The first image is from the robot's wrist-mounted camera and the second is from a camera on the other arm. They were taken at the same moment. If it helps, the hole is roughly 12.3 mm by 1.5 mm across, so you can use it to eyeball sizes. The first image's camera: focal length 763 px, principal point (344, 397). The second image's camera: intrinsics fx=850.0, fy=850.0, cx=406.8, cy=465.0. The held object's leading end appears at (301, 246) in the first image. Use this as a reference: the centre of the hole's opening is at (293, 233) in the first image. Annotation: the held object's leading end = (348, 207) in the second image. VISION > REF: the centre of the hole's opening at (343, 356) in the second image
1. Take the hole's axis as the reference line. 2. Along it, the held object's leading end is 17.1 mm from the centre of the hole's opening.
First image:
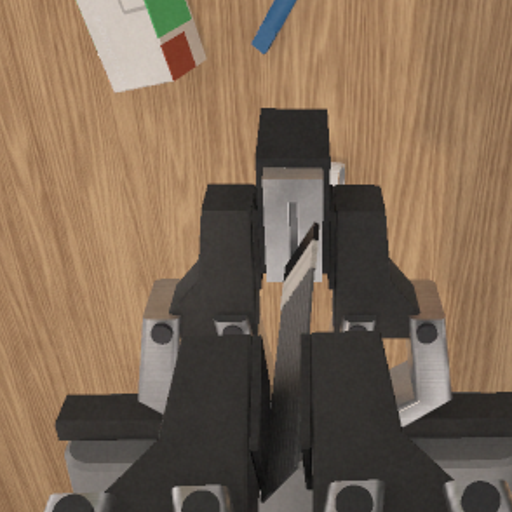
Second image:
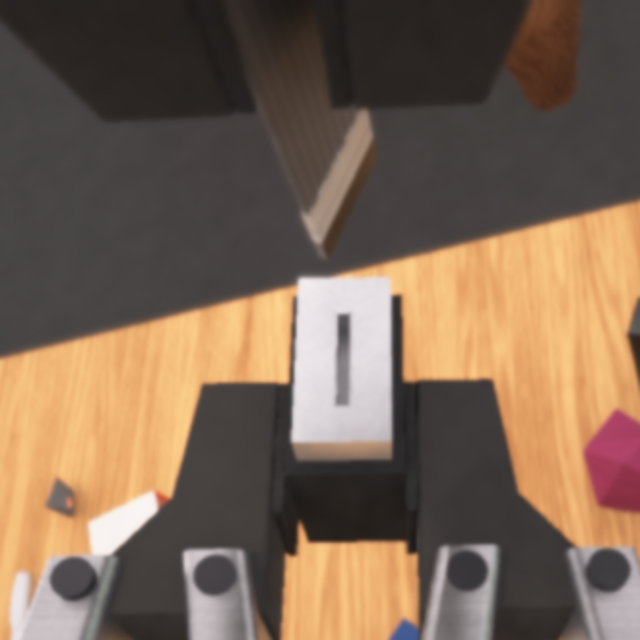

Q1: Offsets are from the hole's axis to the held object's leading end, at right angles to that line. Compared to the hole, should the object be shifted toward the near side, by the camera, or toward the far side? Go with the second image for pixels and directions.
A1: Toward the near side, 6.8 mm.

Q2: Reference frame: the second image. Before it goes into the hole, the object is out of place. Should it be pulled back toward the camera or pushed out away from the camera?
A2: Pulled back

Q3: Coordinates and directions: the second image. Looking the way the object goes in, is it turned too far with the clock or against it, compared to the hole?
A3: With it

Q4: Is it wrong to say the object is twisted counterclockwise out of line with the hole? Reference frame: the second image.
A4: Yes

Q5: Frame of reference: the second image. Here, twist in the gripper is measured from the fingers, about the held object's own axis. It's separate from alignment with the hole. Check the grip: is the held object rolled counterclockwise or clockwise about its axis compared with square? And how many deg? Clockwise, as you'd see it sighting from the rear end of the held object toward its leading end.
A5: 28° clockwise

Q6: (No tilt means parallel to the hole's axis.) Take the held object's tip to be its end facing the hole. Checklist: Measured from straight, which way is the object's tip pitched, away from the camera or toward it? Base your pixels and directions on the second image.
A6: The tip is pitched 14° away from the camera.

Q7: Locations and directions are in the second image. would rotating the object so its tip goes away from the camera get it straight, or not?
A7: no
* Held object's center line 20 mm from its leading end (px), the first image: (292, 339)
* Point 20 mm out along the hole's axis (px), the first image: (292, 291)
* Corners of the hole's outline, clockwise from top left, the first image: (289, 203), (297, 203), (297, 261), (290, 261)
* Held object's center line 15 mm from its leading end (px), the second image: (323, 124)
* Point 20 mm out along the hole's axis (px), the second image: (327, 246)
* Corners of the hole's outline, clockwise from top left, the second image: (337, 311), (350, 311), (348, 403), (335, 403)
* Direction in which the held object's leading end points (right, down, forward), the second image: [0.07, 0.15, 0.99]
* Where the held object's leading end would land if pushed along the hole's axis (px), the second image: (357, 304)
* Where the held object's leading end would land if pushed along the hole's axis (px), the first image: (301, 199)

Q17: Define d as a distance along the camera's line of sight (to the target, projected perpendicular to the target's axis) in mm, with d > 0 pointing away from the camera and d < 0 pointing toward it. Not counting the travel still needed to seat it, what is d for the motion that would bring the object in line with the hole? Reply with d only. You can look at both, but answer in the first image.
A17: 7.1
